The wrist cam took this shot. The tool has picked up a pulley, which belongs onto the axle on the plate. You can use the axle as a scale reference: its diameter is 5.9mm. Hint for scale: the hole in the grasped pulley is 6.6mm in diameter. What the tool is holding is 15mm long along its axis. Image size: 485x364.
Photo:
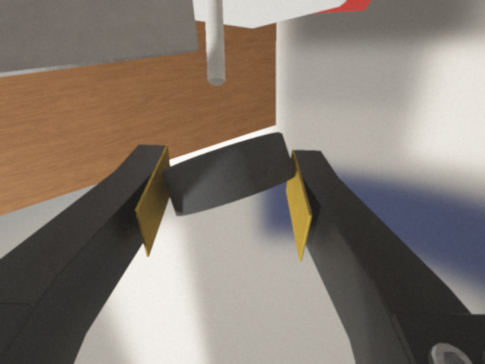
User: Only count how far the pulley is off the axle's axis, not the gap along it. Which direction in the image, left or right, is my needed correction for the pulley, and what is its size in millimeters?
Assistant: Left, 1.1 mm

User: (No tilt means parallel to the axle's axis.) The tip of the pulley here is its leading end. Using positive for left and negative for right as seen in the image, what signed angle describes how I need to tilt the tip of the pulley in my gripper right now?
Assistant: -17°
